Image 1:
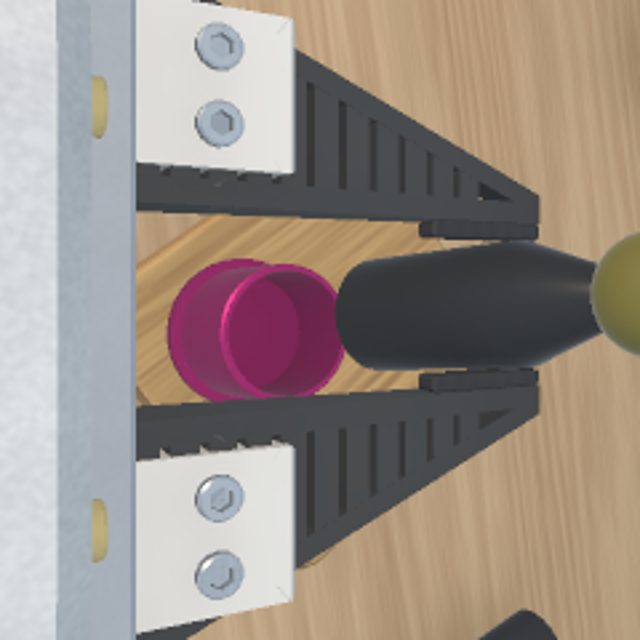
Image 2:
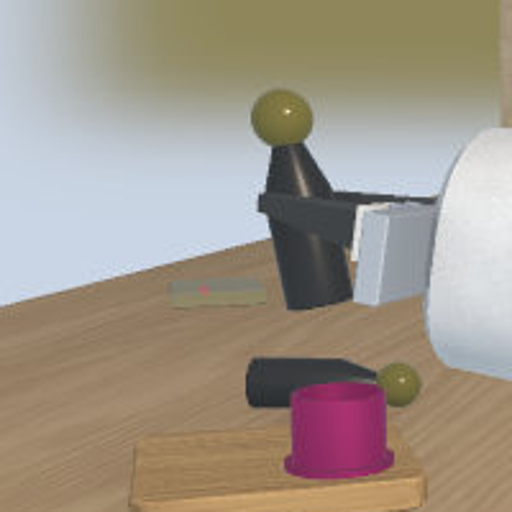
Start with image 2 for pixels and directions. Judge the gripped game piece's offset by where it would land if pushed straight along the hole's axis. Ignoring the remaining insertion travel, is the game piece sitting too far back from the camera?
No.
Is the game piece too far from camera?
No
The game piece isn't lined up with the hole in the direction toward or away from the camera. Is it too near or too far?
Too near
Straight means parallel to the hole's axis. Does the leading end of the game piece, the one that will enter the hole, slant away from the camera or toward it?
toward
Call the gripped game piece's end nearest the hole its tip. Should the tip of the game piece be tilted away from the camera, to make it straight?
Yes
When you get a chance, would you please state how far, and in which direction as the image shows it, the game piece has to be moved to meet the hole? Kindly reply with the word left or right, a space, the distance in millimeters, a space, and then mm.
right 4 mm
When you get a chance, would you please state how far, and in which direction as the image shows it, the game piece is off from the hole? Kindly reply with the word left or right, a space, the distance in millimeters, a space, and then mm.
left 4 mm
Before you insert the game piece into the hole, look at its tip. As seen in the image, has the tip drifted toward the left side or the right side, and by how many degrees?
The right side, 10 degrees
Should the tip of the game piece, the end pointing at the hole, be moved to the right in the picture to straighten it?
No
